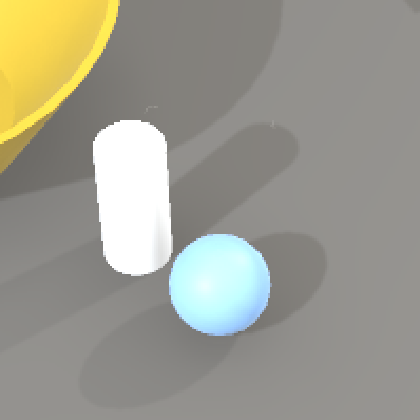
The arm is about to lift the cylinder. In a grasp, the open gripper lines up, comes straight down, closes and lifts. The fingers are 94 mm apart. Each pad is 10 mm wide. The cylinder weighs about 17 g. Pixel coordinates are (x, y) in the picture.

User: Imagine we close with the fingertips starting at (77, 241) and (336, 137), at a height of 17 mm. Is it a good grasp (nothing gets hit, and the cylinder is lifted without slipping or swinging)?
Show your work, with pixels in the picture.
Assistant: Way in: clear.
The fingers overlap it by 33 mm from their tips.
Width at the pads: 21 mm
Once gripped, the pads press on it head-on.
Weight: about 17 g
Center of mass: (133, 199), 1 mm horizontally from the middle of where it's gripped
The pads can hold that.
Answer: Yes
